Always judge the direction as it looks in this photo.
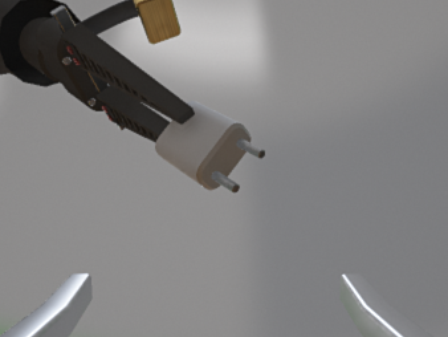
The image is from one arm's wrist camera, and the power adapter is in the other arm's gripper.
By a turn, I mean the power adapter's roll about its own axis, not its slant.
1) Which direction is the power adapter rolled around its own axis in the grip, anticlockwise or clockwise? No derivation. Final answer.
anticlockwise
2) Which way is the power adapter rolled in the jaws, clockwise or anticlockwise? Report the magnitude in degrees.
anticlockwise, 17°
